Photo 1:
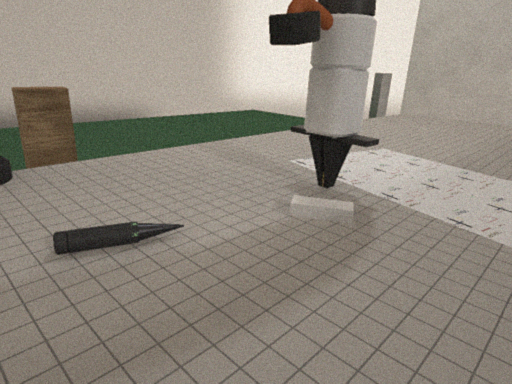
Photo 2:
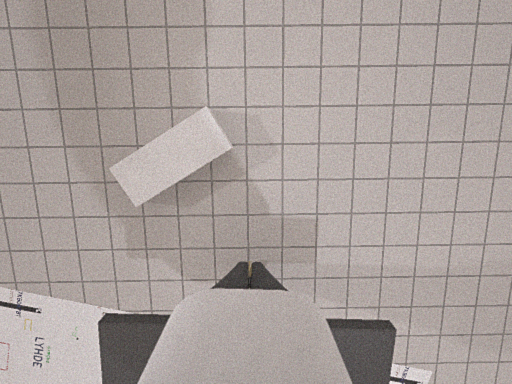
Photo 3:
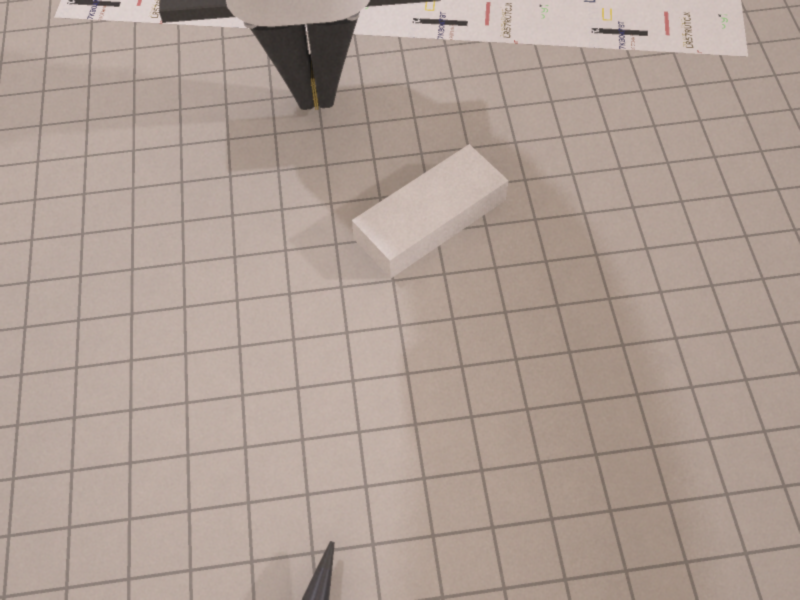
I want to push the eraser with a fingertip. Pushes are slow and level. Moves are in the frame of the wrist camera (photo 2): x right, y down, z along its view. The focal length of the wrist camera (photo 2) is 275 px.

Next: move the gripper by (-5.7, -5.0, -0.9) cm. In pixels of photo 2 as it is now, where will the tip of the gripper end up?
(136, 179)

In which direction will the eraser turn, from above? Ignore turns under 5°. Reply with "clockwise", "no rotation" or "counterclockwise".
clockwise
